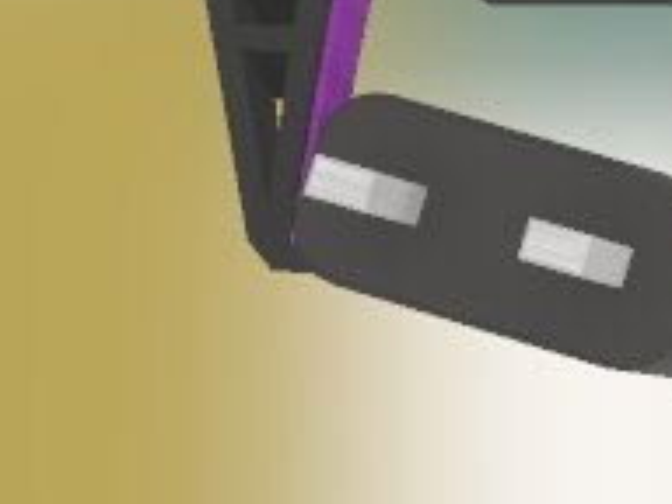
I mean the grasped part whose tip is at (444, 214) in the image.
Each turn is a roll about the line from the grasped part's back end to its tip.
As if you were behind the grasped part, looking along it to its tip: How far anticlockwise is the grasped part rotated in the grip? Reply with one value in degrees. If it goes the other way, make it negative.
15

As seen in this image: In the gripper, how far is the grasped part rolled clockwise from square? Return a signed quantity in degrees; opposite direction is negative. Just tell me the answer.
15

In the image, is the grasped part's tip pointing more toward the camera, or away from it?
toward
